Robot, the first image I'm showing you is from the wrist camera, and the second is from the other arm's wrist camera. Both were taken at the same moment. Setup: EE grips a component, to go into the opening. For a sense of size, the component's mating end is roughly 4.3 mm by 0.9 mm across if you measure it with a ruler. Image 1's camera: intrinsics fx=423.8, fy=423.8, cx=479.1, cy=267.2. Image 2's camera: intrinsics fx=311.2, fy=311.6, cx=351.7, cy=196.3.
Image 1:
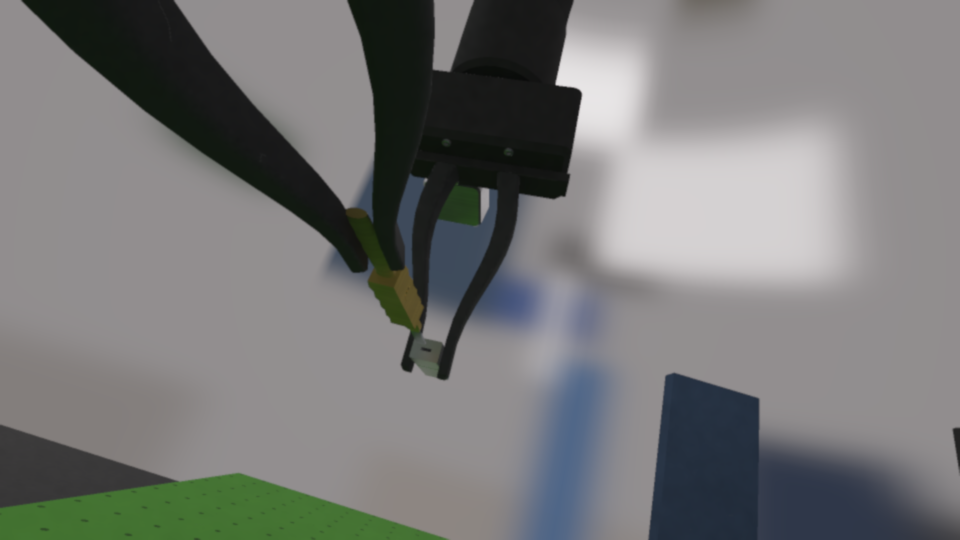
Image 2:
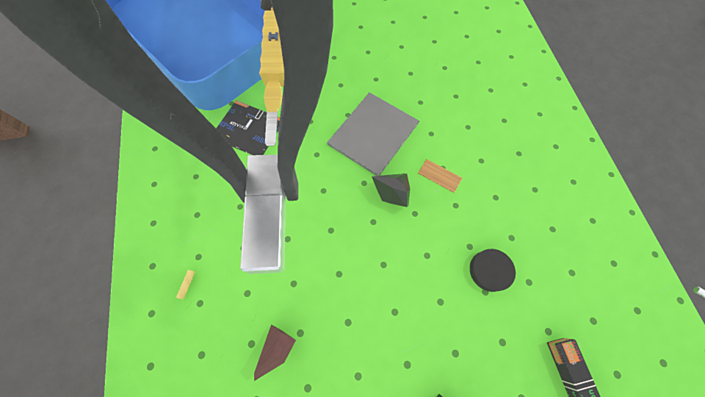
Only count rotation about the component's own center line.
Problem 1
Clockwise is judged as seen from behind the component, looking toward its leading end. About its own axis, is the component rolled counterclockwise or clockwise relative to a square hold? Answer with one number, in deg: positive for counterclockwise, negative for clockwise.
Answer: -21
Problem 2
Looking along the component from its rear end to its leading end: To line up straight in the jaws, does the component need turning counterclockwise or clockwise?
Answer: Counterclockwise
